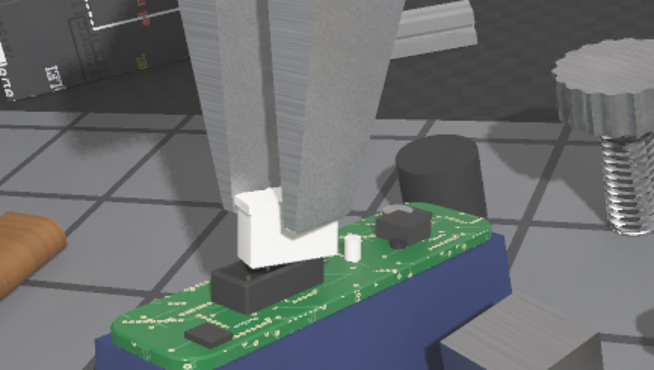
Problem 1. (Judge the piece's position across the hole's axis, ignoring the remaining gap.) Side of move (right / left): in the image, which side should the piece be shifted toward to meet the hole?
Left
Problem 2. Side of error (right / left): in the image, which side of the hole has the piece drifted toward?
Right
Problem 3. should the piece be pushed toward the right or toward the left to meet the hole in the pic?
toward the left
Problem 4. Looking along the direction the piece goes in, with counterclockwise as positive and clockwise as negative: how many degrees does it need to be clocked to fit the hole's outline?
21°
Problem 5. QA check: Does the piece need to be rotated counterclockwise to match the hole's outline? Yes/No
Yes
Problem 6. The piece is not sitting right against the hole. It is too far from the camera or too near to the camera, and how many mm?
Too far from the camera, by 2 mm.
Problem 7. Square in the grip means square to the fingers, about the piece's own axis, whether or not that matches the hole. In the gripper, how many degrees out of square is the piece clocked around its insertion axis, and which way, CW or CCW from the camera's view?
23° CW
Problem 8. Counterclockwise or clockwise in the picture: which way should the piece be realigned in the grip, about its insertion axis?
counterclockwise
